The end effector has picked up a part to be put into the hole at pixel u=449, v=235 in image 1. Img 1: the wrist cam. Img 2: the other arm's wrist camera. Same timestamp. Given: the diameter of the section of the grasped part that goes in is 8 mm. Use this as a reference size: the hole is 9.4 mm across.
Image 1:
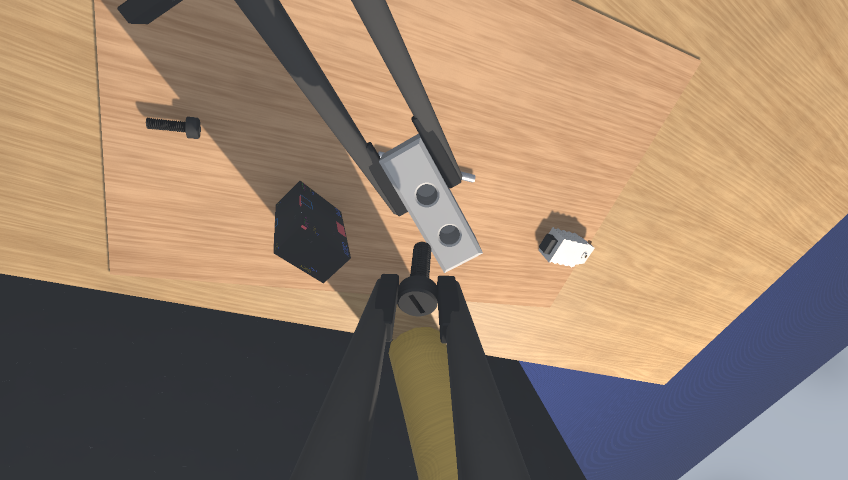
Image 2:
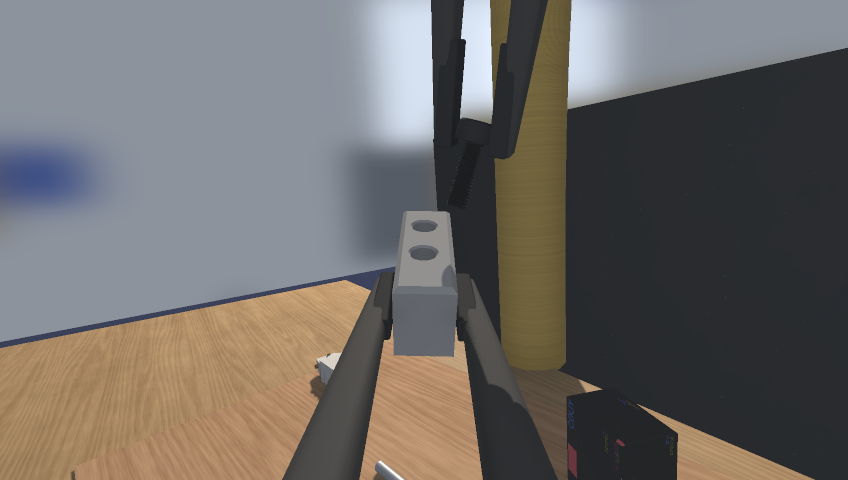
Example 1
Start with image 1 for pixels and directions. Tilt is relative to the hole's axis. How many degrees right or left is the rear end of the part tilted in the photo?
8° left.
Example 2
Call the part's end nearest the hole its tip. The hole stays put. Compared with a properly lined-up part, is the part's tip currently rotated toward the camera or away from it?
The tip is rotated 19° toward the camera.
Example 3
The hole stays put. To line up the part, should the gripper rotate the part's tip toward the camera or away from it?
Rotate the tip 19° away from the camera.
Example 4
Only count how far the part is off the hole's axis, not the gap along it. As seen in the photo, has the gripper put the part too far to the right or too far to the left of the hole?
It has put it too far to the left.
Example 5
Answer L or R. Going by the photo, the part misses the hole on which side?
L
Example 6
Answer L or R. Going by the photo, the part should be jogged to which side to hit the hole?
R
